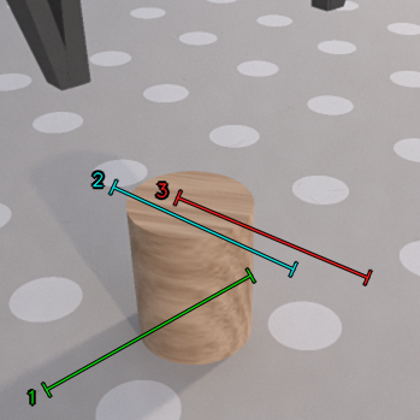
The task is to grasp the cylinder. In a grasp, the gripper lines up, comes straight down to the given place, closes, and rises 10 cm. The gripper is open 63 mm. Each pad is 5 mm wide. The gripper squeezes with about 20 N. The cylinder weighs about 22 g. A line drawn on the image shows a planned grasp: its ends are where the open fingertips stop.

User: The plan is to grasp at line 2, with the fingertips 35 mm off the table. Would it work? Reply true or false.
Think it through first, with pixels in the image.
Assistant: Open fingertips: [113, 187] and [293, 269]
Way in: clear.
The fingers overlap it by 8 mm from their tips.
Width at the pads: 32 mm
Once gripped, the pads press on it head-on.
Weight: about 22 g
Center of mass: [193, 267], 2 mm horizontally from the middle of where it's gripped
The pads can hold that.
Answer: true
